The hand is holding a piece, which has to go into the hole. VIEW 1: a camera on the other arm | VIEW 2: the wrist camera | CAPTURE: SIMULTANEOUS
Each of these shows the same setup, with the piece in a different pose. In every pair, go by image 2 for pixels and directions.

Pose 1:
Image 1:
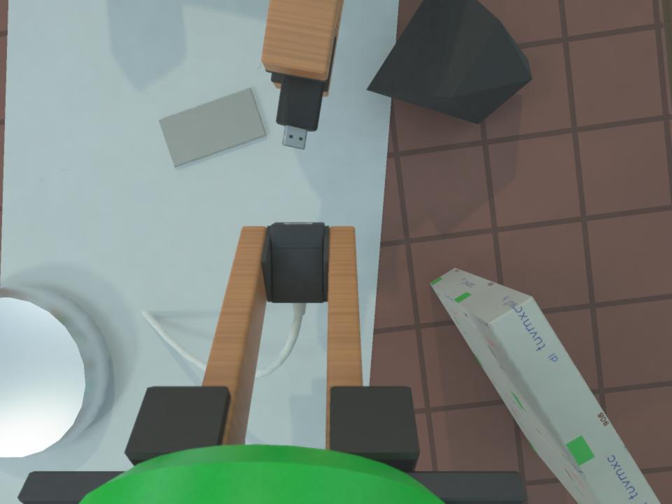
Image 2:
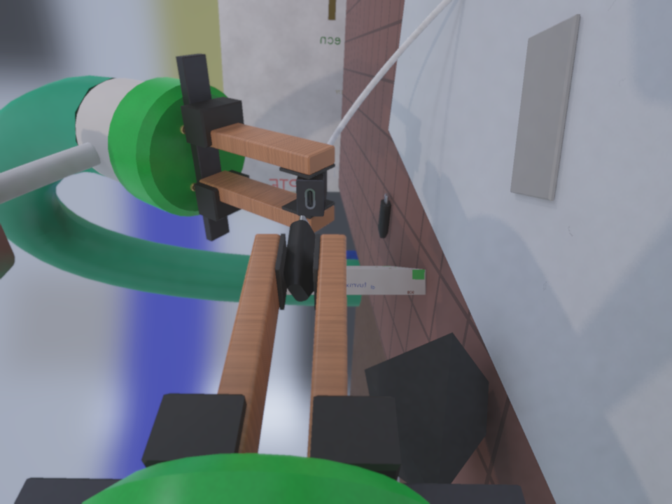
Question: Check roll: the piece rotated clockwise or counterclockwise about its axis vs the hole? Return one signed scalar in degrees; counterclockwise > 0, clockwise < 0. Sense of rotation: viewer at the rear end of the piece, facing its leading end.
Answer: 24

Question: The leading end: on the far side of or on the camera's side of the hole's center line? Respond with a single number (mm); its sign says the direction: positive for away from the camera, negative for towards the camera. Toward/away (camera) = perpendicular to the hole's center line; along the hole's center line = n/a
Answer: -1.5

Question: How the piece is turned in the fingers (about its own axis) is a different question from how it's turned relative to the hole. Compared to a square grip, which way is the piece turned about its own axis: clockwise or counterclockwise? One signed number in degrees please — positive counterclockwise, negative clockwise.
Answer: 24
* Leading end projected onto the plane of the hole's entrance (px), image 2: (311, 196)
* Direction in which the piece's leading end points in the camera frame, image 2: [0.01, -0.66, 0.75]

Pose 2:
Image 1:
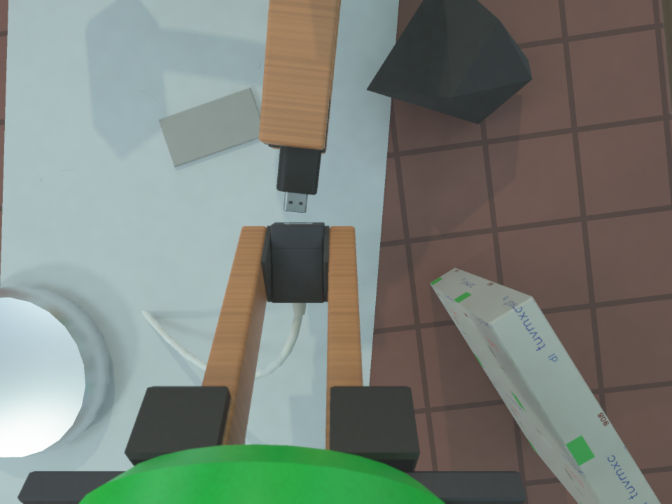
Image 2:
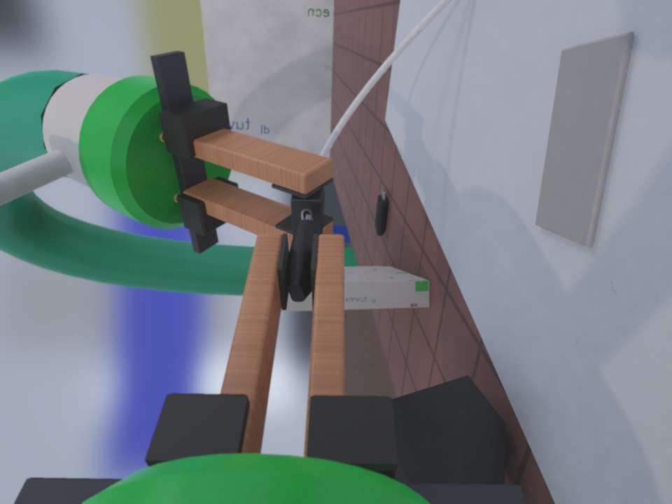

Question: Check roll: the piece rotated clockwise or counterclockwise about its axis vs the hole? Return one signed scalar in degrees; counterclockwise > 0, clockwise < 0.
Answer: 10

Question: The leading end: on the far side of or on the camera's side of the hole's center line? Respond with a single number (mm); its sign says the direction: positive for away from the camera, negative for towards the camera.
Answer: -1.6

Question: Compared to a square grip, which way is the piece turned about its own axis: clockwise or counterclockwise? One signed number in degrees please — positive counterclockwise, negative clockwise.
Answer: 10
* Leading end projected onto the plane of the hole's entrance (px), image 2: (310, 216)
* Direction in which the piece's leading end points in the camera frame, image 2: [0.07, -0.67, 0.74]

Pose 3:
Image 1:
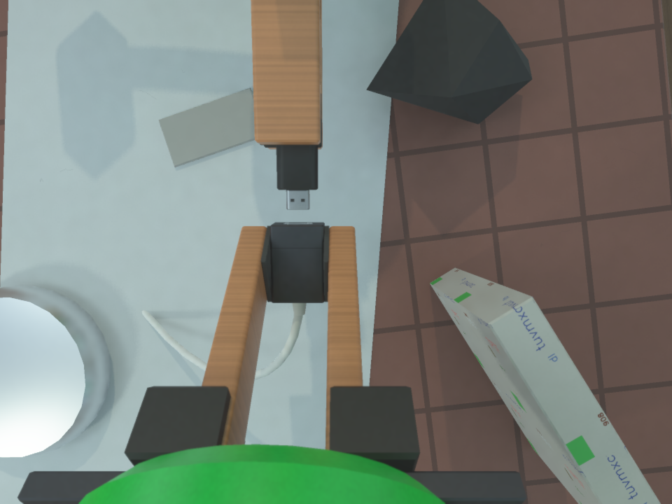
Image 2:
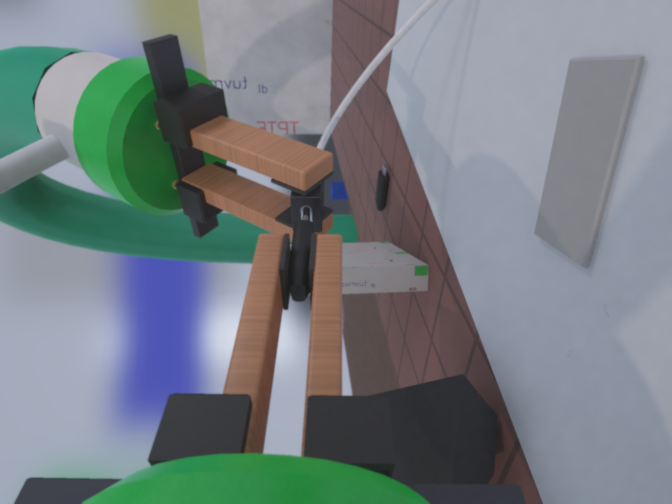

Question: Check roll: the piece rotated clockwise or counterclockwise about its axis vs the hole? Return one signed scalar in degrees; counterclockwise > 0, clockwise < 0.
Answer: 0

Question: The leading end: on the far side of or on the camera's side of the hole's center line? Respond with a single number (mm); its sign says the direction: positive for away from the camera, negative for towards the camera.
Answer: 0.0

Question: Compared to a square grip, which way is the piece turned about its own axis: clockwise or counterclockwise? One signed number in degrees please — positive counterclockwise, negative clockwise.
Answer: 0
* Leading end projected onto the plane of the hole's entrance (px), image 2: (306, 215)
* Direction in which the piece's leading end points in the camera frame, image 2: [0.01, -0.66, 0.75]

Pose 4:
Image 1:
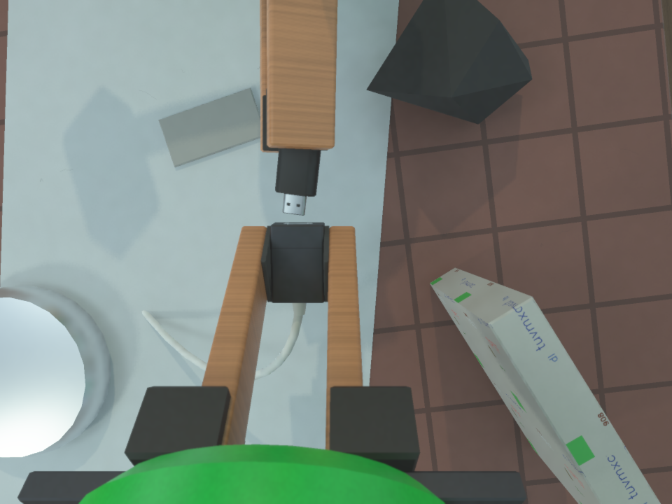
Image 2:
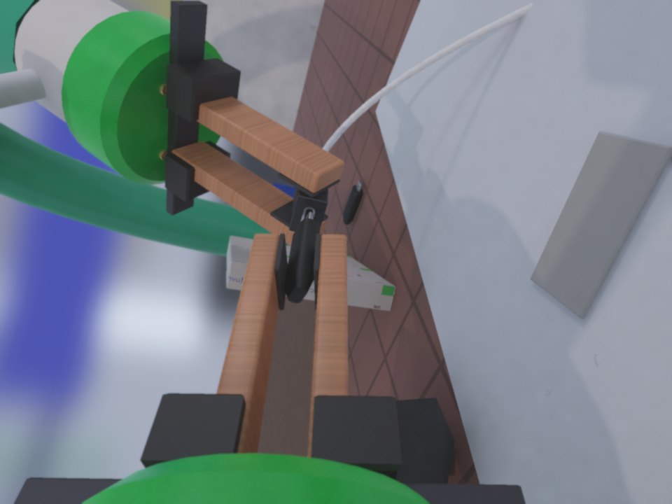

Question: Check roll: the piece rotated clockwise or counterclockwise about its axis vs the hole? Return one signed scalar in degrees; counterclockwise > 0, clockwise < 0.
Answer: -12

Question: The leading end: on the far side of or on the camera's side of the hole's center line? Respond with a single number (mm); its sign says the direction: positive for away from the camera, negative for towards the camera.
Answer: -1.7

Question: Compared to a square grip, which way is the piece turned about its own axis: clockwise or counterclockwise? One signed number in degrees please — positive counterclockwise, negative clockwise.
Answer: -26
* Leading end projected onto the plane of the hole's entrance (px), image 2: (308, 213)
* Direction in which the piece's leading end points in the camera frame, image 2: [0.05, -0.72, 0.69]
